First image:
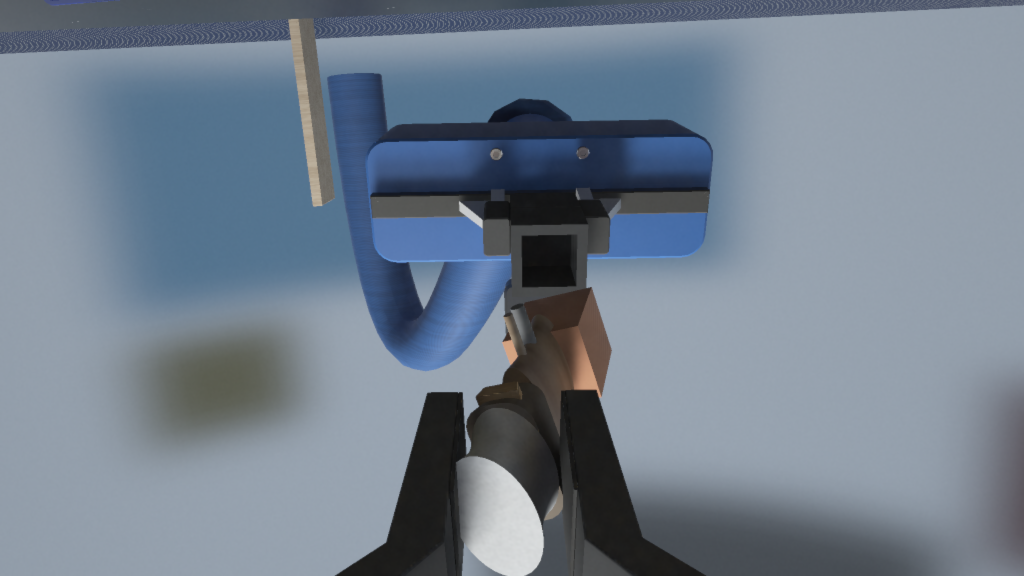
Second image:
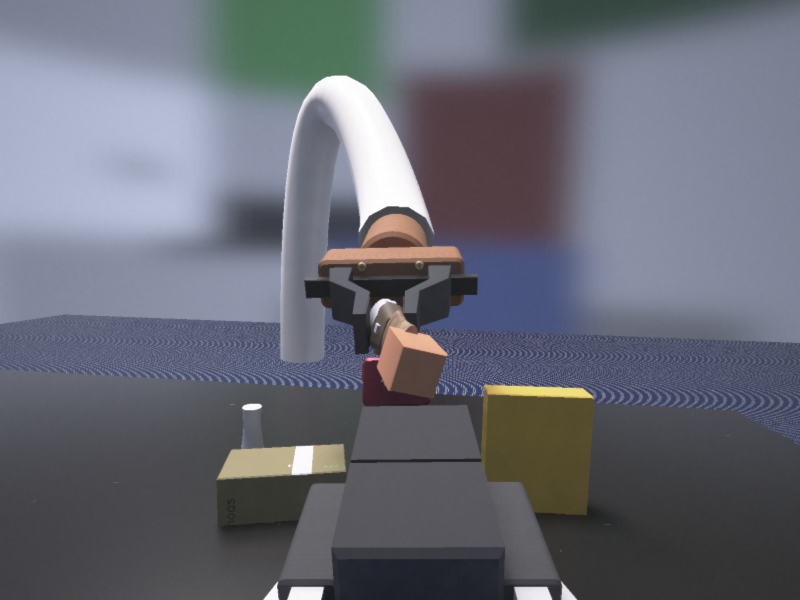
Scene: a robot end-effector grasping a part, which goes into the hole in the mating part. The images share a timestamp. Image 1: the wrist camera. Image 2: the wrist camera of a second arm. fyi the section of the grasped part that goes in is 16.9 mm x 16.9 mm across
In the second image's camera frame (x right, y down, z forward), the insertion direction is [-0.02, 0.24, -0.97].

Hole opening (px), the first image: (549, 261)
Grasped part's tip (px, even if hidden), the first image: (568, 324)
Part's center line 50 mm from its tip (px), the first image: (522, 446)
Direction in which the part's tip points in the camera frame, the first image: [0.24, -0.36, 0.90]
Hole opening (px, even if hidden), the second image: (415, 452)
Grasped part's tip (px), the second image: (418, 373)
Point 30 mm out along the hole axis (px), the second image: (414, 394)
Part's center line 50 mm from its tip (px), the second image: (389, 330)
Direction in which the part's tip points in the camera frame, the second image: [0.23, 0.22, -0.95]
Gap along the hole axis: 48.3 mm
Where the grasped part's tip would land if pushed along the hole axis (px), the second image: (422, 455)
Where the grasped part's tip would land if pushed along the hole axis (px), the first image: (554, 258)

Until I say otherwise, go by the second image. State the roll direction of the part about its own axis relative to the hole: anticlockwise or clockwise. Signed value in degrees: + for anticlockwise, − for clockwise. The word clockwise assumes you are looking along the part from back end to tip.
19

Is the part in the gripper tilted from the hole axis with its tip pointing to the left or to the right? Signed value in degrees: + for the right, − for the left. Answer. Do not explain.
14

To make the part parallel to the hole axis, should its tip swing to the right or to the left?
Left

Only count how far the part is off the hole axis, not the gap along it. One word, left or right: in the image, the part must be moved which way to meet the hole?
left

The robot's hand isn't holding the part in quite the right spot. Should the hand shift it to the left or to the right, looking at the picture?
It should shift it to the left.

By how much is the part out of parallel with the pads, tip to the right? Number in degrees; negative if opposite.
14

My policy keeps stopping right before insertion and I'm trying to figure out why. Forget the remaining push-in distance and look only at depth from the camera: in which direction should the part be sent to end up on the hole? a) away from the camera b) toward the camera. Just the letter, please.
b

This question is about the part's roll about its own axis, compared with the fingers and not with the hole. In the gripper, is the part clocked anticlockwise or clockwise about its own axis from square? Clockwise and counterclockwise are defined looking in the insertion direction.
Anticlockwise
